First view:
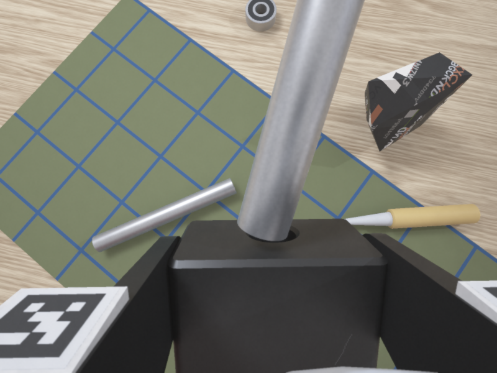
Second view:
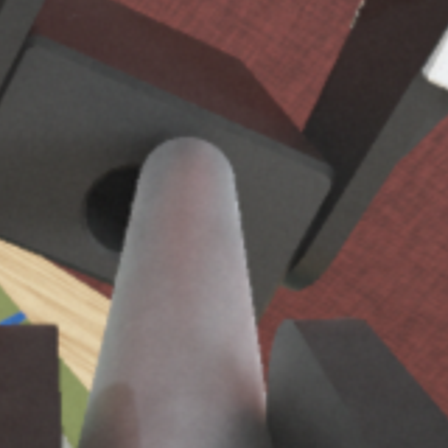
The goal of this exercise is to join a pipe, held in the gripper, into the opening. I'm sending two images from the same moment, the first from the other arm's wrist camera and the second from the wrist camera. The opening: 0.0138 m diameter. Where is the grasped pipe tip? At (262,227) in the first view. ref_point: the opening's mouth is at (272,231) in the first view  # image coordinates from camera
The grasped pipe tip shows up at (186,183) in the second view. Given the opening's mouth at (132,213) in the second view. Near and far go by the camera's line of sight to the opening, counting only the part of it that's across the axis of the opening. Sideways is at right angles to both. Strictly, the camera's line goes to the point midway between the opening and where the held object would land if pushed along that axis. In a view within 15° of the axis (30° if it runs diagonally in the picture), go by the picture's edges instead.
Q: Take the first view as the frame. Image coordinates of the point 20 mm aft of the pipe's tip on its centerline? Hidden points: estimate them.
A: (284,154)
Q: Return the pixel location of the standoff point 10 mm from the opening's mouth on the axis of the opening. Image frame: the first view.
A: (272,198)
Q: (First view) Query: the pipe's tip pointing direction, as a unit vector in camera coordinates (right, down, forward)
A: [-0.25, 0.93, 0.28]
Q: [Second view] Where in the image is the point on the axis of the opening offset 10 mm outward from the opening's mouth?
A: (143,241)
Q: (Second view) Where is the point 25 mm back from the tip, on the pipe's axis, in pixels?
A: (185,222)
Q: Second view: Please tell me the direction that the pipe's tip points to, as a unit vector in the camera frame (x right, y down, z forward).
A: [0.08, -0.12, 0.99]
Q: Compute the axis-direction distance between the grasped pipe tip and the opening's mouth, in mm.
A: 4.7
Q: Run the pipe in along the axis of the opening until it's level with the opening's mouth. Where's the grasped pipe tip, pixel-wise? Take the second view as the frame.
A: (180,172)
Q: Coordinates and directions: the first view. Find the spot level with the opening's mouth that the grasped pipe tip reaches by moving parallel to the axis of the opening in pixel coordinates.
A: (262,244)
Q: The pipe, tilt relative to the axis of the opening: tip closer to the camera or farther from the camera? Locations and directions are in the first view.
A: farther
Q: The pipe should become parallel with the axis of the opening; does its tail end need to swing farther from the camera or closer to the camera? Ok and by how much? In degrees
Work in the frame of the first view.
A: 3 degrees farther
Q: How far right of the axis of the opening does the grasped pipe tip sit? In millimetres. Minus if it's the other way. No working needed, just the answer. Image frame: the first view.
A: -2.8
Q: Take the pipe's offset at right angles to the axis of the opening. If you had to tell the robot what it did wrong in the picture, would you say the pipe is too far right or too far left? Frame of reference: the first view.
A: I'd say it's too far left.
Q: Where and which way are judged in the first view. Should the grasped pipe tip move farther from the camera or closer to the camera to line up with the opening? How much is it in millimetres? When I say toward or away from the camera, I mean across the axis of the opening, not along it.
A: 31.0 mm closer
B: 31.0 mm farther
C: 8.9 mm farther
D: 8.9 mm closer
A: C
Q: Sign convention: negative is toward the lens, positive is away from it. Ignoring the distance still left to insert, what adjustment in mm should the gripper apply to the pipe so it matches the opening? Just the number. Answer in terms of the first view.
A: 8.9
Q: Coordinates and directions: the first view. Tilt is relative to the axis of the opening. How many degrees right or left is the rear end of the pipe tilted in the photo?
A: 15° right.
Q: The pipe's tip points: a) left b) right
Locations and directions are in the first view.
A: a
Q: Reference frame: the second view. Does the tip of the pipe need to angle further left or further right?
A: Further left
